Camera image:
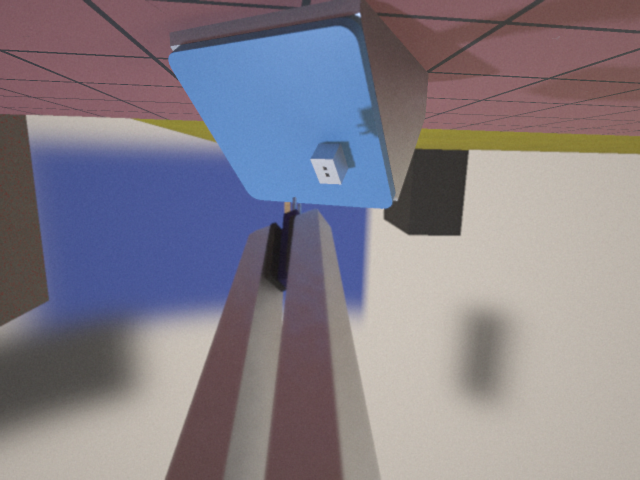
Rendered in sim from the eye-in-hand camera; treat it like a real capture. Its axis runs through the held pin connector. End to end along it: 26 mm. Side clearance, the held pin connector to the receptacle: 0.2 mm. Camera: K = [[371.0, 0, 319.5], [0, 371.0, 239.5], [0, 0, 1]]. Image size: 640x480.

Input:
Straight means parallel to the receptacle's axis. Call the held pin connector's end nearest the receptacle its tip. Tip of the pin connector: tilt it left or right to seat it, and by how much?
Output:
Right by 17°

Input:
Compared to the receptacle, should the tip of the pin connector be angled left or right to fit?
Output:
Right.

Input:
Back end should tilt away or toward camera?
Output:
away

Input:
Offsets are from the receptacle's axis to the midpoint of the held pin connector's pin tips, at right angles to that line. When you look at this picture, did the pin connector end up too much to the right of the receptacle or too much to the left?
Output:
left

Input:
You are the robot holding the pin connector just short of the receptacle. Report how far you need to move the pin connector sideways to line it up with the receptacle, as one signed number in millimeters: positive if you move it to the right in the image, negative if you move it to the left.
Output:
+3 mm

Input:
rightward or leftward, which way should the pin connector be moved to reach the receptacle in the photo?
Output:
rightward

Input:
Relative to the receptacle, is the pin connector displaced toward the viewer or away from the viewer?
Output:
Toward the viewer

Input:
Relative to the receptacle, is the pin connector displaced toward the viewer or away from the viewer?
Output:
Toward the viewer
